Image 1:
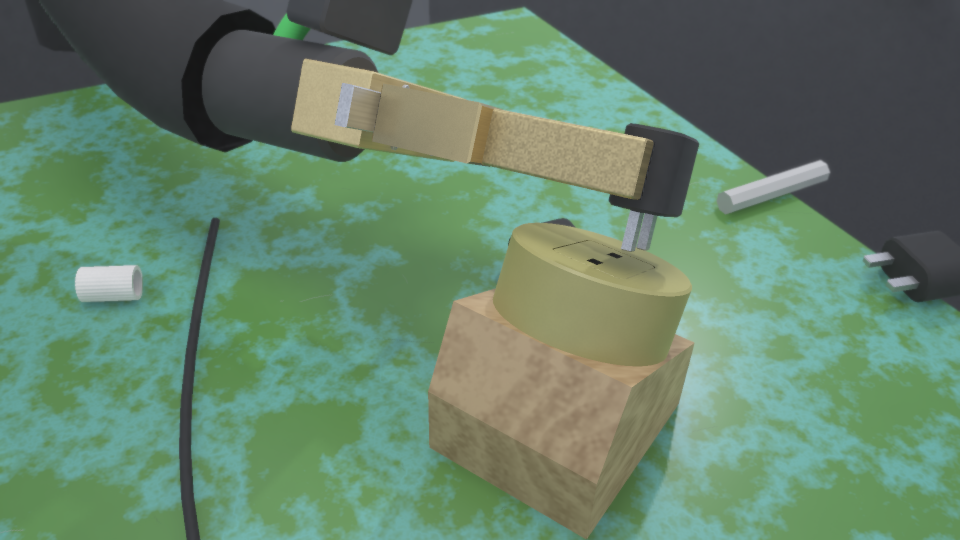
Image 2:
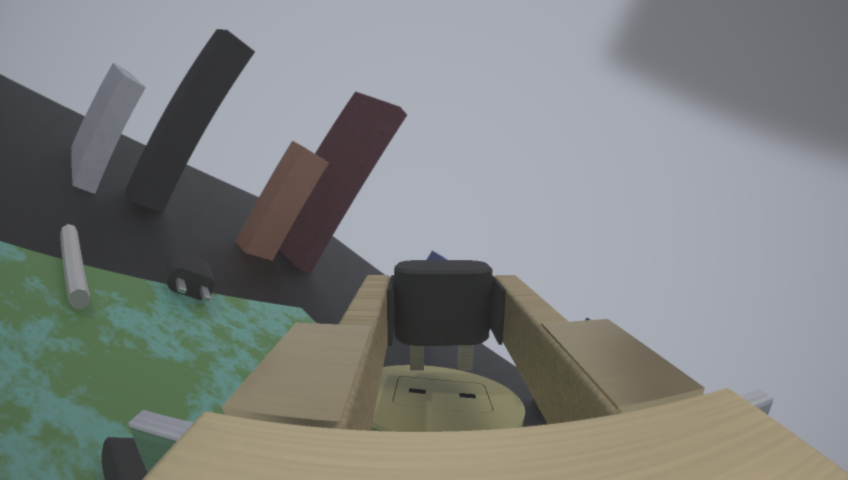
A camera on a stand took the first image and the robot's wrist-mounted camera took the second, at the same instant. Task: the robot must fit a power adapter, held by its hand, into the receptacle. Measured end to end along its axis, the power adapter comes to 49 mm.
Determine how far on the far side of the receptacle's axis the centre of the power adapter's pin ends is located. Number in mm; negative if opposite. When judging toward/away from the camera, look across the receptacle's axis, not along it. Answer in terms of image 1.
-1.9

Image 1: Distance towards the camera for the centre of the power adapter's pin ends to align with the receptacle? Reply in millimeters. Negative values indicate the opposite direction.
-1.9

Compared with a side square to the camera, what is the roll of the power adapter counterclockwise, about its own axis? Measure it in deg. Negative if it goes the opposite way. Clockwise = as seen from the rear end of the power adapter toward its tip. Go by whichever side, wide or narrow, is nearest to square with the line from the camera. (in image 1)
-15

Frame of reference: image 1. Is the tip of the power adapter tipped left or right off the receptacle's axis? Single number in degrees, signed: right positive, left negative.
5

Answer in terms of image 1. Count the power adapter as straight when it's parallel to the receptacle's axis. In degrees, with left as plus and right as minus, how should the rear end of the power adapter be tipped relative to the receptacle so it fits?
-5°

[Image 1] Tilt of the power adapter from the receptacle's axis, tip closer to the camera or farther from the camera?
closer

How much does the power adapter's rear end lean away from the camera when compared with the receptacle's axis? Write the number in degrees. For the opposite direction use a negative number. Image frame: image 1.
8

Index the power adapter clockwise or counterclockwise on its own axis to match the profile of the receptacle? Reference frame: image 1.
clockwise

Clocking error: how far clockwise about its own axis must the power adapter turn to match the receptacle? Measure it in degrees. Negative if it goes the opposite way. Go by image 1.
3
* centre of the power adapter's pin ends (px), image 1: (635, 250)
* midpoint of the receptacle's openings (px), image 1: (605, 258)
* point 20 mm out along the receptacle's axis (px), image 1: (620, 213)
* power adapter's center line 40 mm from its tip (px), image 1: (659, 153)
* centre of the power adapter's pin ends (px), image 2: (441, 368)
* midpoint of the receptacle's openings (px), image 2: (442, 393)
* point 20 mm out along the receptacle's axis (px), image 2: (448, 351)
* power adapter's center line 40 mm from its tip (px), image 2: (442, 285)
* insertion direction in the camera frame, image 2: [-0.11, 0.99, -0.01]
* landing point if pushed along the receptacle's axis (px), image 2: (439, 384)
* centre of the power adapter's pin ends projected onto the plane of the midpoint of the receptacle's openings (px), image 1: (629, 267)
